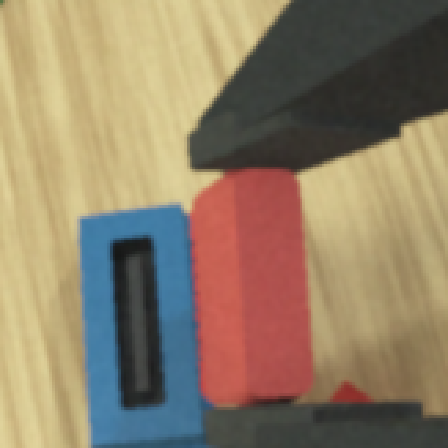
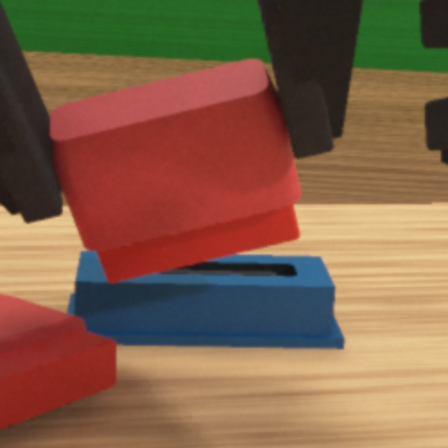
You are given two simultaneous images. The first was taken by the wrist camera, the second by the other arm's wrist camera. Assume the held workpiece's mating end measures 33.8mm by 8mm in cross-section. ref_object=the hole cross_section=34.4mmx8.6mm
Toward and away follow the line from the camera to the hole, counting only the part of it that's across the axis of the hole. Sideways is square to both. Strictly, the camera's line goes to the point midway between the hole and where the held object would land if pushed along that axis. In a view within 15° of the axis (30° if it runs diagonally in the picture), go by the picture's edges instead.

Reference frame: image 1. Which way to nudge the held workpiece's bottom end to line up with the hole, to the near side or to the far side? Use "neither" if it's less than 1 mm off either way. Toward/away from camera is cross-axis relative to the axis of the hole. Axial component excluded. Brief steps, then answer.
Image 1: lower end at [217, 301], hole at [137, 320]
Image 2: lower end at [202, 248], hole at [203, 268]
Let g be the gap along the axis, d the offset away from image 1's camera, and s the offset to the right in image 1
s ≈ 14.7 mm
In image 1 it looks -3.8 mm out along the axis: 0.38 g + 0.92 d - 0.09 s = -3.8
In image 2 it looks 3.4 mm out along the axis: 0.96 g + 0.1 d - 0.26 s = 3.4
Solving: g = 8.2 mm, d = -6.1 mm
So: Far side
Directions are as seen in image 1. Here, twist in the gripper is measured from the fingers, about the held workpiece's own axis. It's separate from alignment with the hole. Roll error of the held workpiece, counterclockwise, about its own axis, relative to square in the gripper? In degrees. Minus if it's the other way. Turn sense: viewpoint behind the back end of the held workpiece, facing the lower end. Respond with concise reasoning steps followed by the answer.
Across its lower end, its midline runs from [210, 207] to [223, 395]
Square in the fingers, that would run from [210, 207] to [223, 395]
So it's rolled about 0°
So: 0
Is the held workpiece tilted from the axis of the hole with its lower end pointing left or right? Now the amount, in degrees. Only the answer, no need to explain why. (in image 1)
Left, 15°
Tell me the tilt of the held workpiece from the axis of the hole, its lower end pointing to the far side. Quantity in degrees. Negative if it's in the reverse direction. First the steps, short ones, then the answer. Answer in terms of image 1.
Lower end at [217, 301]
30 mm back along its center line: [274, 282]
If it were straight, that would be at [194, 232]
The difference has a component of 68.4 px to the near side
At about 6.09 px/mm, that's 68.4 / 6.09 = 11.2 mm
Its back end leans asin(11.2 / 30) = 22° that way, so its lower end points to the far side
So: 22
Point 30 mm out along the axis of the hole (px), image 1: [102, 258]
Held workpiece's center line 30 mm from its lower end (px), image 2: [157, 100]
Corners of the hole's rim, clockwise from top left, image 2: [111, 259], [293, 263], [298, 276], [109, 272]
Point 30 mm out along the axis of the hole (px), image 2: [209, 105]
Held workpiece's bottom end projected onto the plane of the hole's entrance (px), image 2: [200, 293]
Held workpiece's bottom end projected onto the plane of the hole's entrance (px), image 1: [222, 316]
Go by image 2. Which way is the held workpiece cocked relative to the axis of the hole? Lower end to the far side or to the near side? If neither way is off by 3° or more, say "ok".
Far side
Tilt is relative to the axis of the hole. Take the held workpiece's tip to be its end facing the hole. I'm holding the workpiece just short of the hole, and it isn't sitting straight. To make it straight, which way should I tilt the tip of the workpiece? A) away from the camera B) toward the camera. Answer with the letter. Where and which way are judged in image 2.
B
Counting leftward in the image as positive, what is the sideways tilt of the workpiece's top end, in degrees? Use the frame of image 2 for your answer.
15°
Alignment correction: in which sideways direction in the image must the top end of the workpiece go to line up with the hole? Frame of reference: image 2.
Right
